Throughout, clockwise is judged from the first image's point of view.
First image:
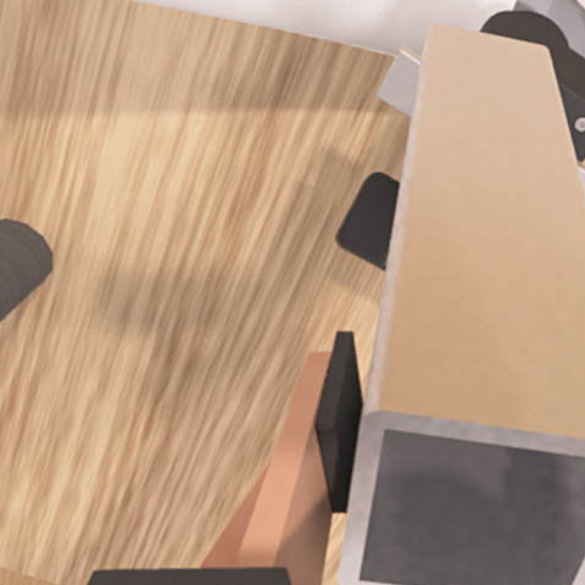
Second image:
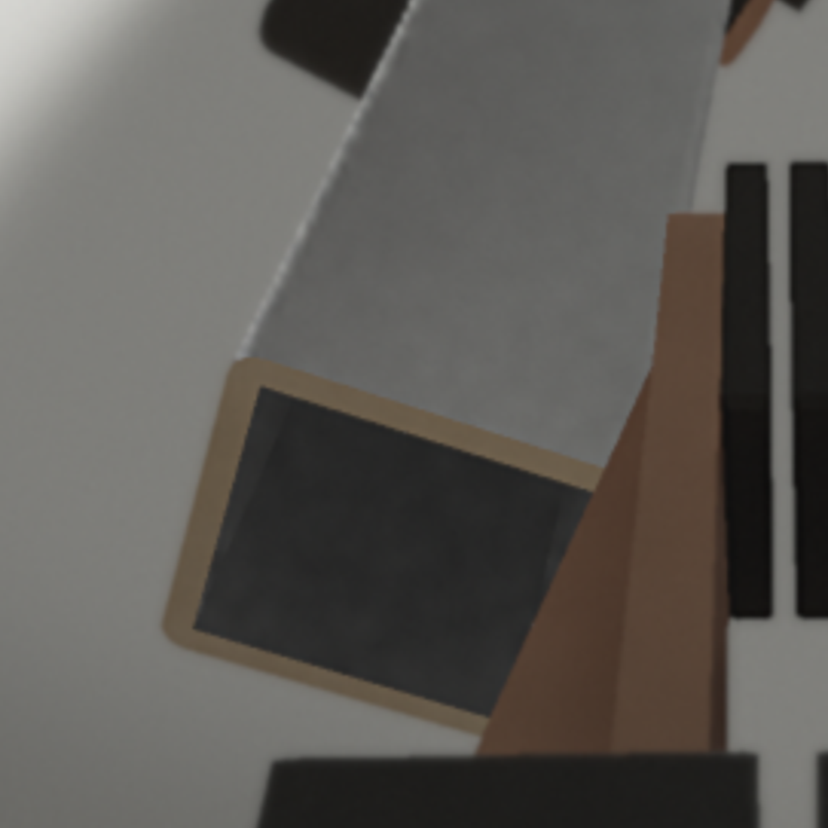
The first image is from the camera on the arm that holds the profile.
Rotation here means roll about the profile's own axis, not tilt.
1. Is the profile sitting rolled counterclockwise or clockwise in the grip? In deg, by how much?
clockwise, 12°
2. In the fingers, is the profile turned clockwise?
yes
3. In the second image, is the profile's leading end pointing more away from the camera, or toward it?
toward
